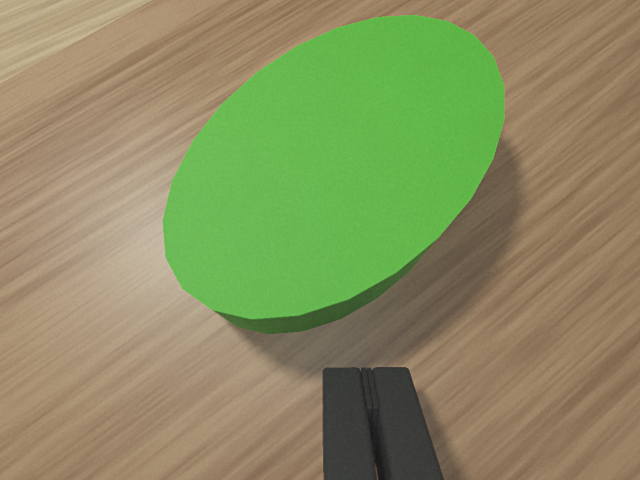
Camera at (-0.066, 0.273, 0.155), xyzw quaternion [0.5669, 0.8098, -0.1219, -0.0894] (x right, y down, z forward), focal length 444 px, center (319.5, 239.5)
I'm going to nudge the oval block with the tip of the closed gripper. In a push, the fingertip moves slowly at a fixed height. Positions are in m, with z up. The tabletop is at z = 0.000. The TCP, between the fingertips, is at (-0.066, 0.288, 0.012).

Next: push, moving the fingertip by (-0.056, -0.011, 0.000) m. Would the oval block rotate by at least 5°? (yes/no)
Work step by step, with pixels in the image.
The push goes from (364, 395) to (386, 221).
In the image, it goes mostly up.
The center of mass is at (339, 179). Projected to the push's height, it's at (338, 189).
The push's line passes right of the center of mass.
Pushing up, right of the center of mass, turns it counterclockwise.
Answer: yes

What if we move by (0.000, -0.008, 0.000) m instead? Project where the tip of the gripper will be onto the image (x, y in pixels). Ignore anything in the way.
(339, 385)

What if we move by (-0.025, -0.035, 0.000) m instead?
(288, 280)

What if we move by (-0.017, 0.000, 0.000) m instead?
(382, 341)

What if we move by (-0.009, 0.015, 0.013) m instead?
(431, 383)

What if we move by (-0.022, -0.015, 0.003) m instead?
(341, 307)

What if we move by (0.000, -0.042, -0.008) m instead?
(242, 349)
